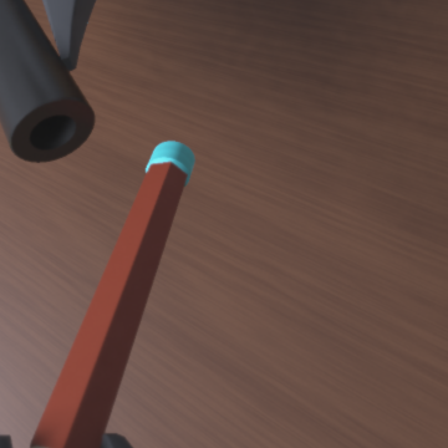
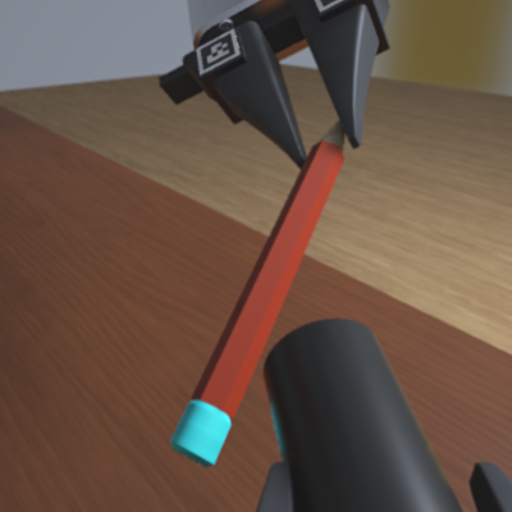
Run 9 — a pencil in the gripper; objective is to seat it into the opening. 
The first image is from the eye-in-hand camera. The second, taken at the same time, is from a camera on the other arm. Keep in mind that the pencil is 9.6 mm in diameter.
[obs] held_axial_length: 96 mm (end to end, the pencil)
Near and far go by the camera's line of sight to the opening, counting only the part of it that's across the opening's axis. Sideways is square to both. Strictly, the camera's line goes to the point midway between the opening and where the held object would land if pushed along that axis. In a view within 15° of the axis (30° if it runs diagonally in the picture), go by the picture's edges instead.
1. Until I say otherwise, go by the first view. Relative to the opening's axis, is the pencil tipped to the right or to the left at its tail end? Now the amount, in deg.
Left, 29 deg
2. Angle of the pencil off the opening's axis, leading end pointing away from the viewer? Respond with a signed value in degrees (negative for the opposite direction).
33
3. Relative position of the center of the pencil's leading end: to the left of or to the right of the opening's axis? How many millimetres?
Right, 21.0 mm
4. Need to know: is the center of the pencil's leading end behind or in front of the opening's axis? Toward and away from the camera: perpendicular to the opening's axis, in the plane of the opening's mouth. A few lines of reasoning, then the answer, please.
The first view: leading end at (174, 155), opening at (52, 133)
The second view: leading end at (189, 458), opening at (321, 361)
Let g be the gap along the axis, d the offset away from the first view's camera, and s the offset to the right in the first view
s ≈ 21.0 mm
In the first view it looks 18.3 mm out along the axis: 0.76 g + 0.65 d - 0.08 s = 18.3
In the second view it looks -8.4 mm out along the axis: 0.79 g - 0.56 d + 0.24 s = -8.4
Solving: g = 2.6 mm, d = 27.7 mm
Final answer: Behind
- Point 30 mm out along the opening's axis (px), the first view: (107, 241)
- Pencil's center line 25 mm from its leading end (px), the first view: (151, 216)
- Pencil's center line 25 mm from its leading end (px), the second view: (243, 338)
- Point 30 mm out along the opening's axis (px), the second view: (283, 254)
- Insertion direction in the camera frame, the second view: [0.17, 0.46, -0.87]
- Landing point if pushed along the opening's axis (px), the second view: (190, 472)
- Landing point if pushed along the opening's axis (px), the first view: (168, 148)
